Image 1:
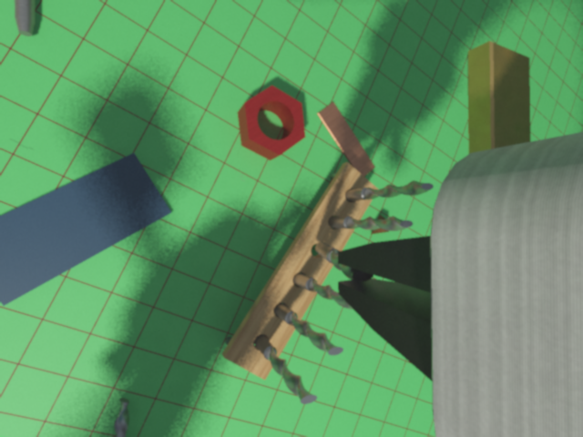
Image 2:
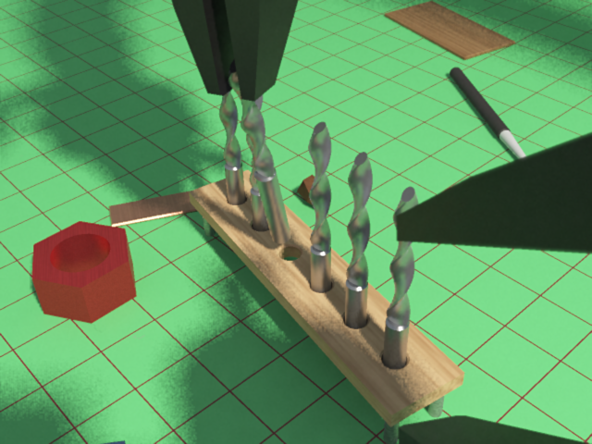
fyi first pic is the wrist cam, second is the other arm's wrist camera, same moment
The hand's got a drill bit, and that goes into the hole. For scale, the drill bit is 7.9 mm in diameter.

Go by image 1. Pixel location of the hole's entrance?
[317, 250]
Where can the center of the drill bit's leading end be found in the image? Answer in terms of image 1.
[321, 247]
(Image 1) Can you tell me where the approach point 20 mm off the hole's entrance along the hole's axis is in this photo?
[332, 253]
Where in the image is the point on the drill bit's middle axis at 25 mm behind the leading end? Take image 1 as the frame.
[328, 252]
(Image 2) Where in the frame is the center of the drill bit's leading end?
[281, 236]
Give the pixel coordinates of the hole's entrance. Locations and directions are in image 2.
[290, 252]
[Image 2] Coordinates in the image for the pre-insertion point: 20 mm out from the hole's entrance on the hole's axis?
[288, 213]
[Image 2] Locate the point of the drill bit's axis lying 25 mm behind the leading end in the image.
[272, 199]
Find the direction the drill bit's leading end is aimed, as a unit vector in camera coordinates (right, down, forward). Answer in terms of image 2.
[0.12, 0.57, 0.81]
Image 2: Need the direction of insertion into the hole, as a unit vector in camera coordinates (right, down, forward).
[0.03, 0.79, 0.61]
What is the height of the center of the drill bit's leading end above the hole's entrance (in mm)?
9.0
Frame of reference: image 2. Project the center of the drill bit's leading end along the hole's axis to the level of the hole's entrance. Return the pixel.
[282, 253]
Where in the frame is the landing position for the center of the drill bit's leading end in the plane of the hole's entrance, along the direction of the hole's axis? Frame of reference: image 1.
[315, 246]
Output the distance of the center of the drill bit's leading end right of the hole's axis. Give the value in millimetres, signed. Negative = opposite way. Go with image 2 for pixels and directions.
-3.1
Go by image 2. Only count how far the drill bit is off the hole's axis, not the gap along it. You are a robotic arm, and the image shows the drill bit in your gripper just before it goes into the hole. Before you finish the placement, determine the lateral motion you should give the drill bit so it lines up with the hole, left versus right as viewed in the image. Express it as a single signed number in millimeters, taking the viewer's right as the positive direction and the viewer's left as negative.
+3.1 mm
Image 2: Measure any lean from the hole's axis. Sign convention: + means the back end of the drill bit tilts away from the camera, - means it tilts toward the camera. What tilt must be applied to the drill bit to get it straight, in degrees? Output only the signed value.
+17
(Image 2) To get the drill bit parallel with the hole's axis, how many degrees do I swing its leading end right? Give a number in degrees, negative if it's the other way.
-6
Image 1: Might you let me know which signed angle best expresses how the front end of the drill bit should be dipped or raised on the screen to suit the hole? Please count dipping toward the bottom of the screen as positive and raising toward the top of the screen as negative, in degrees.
+5°
